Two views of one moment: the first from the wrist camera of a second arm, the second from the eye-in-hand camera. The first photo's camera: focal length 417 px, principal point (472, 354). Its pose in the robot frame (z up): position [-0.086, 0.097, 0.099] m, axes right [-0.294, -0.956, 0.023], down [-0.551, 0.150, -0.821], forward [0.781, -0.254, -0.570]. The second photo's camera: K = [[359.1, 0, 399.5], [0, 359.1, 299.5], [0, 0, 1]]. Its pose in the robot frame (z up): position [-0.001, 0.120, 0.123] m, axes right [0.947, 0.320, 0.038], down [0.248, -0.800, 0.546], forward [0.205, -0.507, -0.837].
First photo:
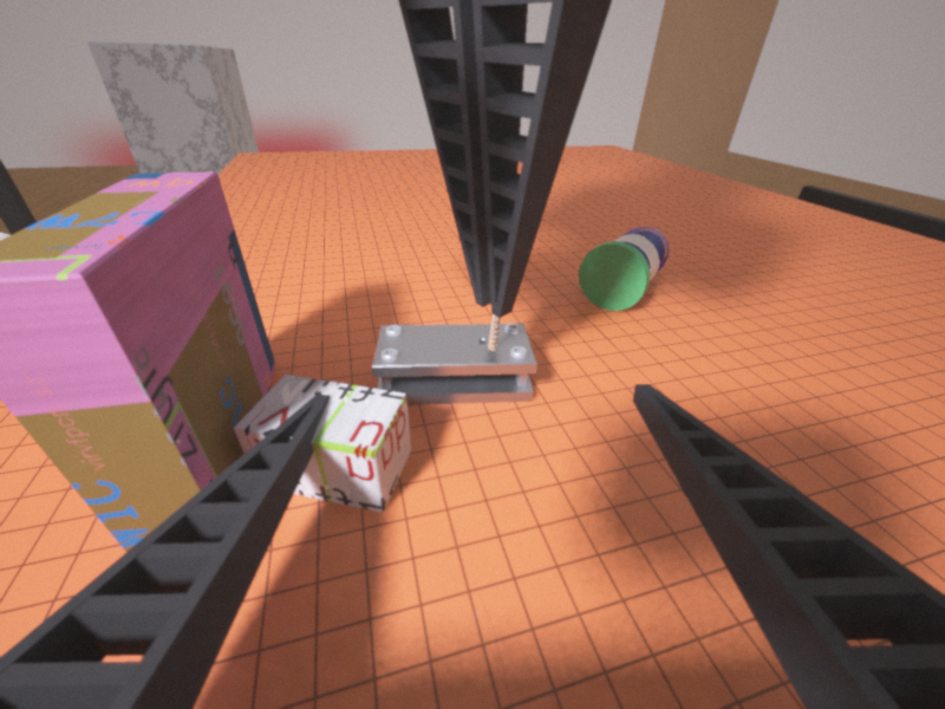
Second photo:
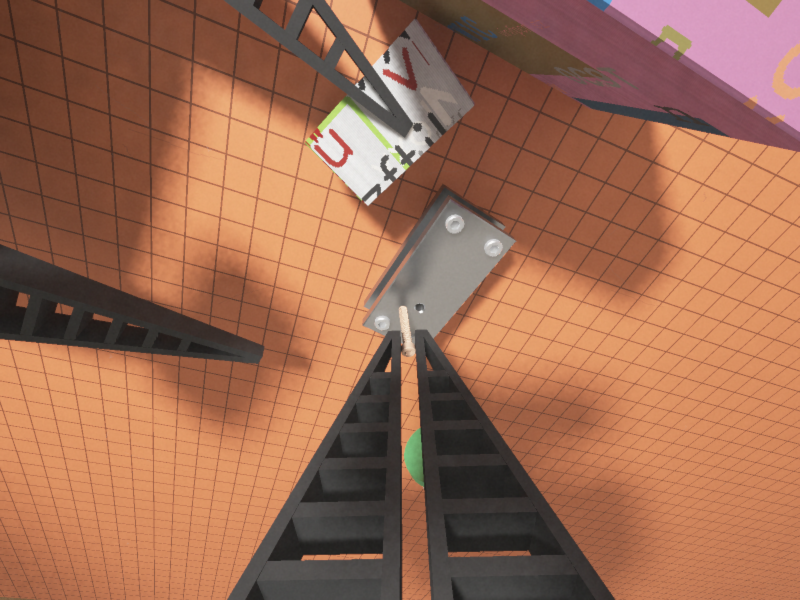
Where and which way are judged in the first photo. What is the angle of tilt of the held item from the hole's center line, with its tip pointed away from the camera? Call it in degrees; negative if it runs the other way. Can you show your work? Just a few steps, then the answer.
If it were straight, the held item would be seen about 56° from end-on
It's seen about 63° from end-on
Its back end leans 63 - 56 = 7° farther from the camera, so its tip points closer to the camera
Answer: -7
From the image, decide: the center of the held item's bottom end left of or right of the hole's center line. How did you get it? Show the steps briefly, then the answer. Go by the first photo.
Tip at (492, 348), hole at (481, 341)
Gap along the axis ≈ 0.3 mm
Pushed straight in, it lands at (492, 349)
Its miss has a component of 10.7 px right
Scale that way ≈ 2.8 px/mm
Offset = 10.7 / 2.8 = 3.8 mm
Answer: Right
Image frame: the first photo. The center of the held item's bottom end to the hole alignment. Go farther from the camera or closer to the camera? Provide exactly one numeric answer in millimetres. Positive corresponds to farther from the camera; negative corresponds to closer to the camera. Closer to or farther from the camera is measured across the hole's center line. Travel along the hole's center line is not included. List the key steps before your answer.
The first photo: tip at (492, 348), hole at (481, 341)
The second photo: tip at (402, 308), hole at (419, 308)
Let g be the gap along the axis, d the offset away from the first photo's camera, and s the offset to the right in the first photo
s ≈ 3.8 mm
In the first photo it looks -2.4 mm out along the axis: 0.84 g + 0.54 d - 0.01 s = -2.4
In the second photo it looks -6.1 mm across the axis (right is positive): 0.67 d - 0.74 s = -6.1
Solving: g = 0.3 mm, d = -4.9 mm
Answer: 4.9
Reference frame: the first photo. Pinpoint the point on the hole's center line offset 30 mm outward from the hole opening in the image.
(485, 262)
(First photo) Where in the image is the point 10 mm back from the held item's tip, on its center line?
(495, 322)
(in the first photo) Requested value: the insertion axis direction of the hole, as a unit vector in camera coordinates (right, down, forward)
[-0.02, 0.82, 0.57]
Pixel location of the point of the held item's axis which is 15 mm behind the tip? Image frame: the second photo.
(406, 339)
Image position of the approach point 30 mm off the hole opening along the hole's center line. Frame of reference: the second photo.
(428, 366)
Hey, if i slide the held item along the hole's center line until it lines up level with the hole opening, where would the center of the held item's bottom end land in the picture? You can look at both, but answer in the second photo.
(402, 308)
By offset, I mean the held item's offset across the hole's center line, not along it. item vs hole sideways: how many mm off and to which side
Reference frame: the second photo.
6.1 mm, left
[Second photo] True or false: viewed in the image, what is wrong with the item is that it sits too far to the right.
False
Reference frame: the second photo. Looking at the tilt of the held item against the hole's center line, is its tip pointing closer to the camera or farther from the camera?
Closer
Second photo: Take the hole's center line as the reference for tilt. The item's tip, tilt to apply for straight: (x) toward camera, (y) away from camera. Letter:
y
